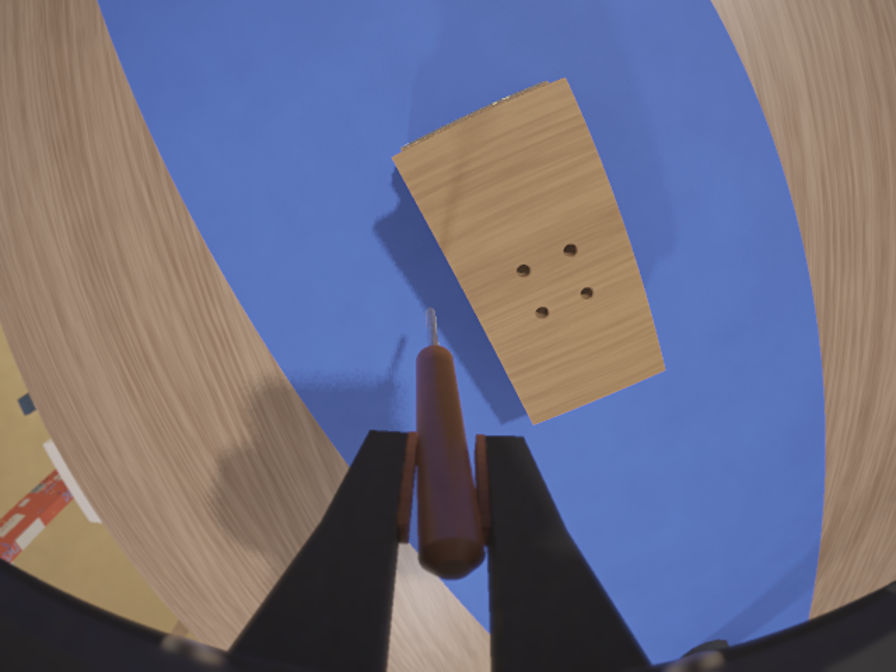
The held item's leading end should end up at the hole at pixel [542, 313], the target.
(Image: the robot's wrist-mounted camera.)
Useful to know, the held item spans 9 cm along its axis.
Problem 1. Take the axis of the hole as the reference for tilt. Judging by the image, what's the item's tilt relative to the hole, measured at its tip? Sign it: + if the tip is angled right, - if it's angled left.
-5°

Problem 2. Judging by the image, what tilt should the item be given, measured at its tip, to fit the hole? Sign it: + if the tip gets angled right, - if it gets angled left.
5°

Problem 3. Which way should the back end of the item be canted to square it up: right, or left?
It should be canted left.

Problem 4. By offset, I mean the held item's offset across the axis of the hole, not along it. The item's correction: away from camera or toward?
Away from the camera.

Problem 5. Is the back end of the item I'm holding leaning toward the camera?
Yes.

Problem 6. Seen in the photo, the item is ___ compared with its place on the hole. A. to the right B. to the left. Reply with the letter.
B
